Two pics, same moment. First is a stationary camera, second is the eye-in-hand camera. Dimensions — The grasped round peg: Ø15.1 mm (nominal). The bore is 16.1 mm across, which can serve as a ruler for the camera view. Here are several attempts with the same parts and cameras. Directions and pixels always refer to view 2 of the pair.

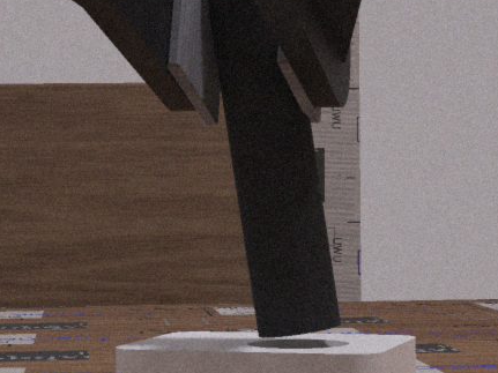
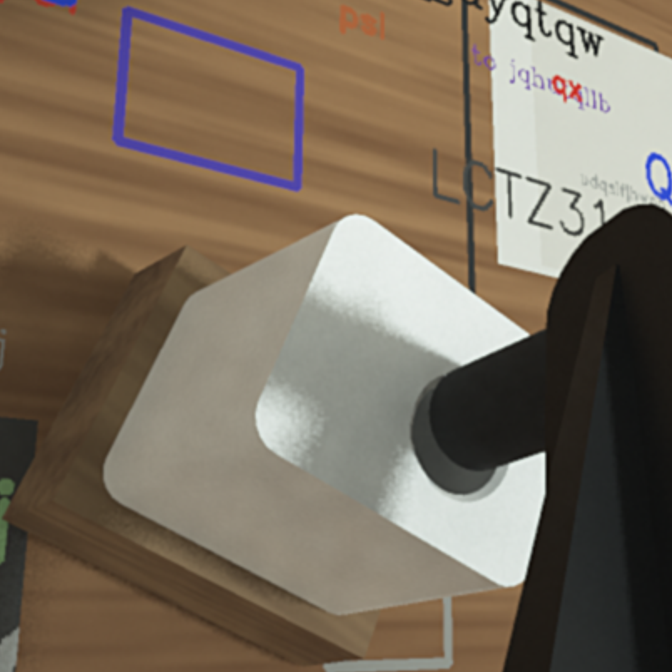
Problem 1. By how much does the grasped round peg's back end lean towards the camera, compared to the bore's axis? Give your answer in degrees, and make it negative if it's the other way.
8
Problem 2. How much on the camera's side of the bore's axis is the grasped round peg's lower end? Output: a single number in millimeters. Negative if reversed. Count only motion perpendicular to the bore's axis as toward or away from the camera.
-1.3

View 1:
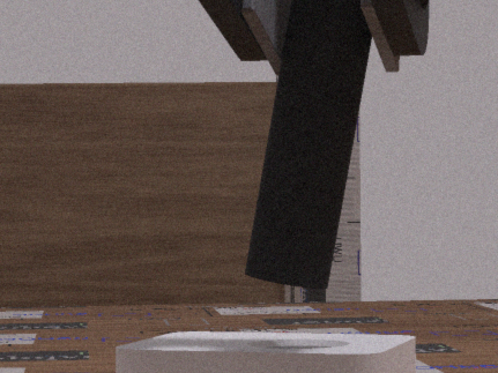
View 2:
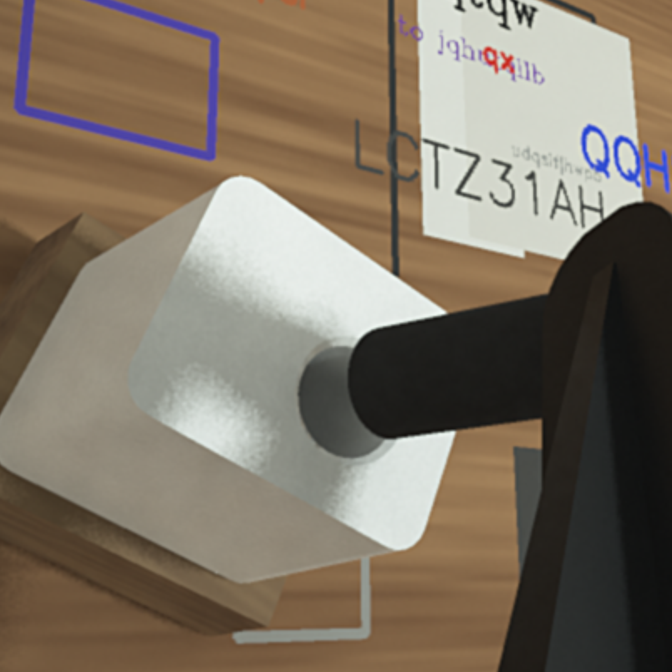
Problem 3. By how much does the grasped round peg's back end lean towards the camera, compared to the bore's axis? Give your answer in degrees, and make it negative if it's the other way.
-8
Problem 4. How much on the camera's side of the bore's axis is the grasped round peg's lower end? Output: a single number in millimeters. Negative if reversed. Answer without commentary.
2.0

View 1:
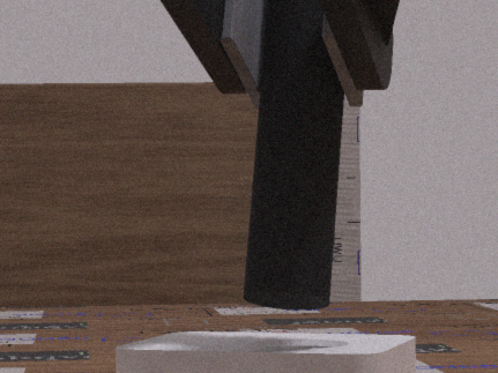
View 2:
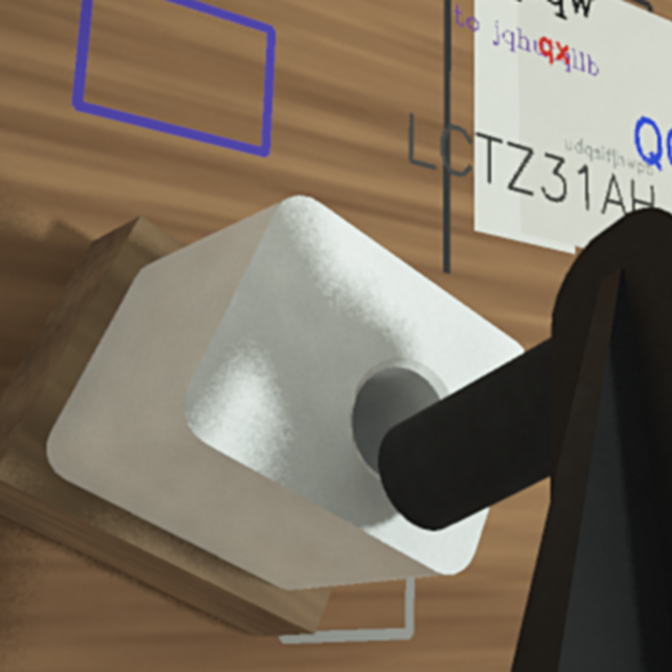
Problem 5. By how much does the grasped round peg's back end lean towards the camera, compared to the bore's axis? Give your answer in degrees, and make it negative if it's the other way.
-10
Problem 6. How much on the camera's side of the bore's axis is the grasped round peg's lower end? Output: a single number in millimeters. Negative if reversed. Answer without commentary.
5.0
